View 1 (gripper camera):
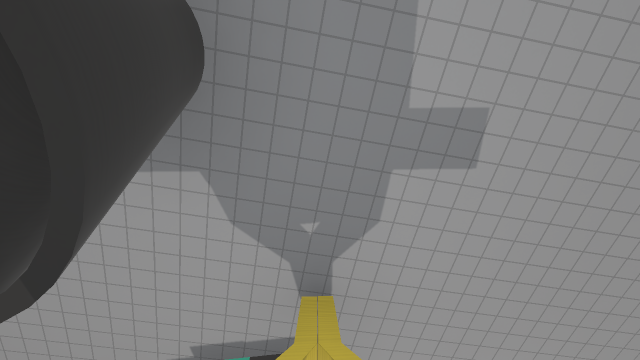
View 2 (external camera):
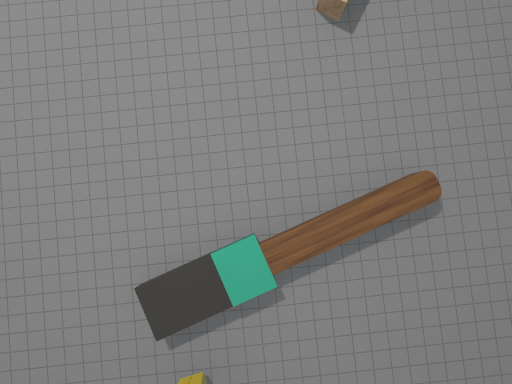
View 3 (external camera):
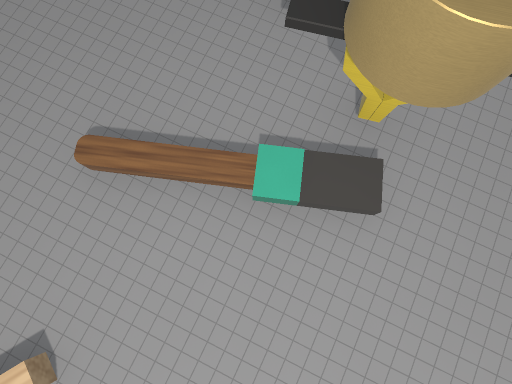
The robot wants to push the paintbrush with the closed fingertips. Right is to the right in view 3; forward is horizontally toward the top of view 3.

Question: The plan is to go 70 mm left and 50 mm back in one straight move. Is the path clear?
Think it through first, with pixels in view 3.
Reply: Path of the gripper's tip: (370, 109) to (255, 190)
Height above the table: 5 mm to 5 mm
After 39 mm, a finger hits the paintbrush at (332, 153).
Answer: No.
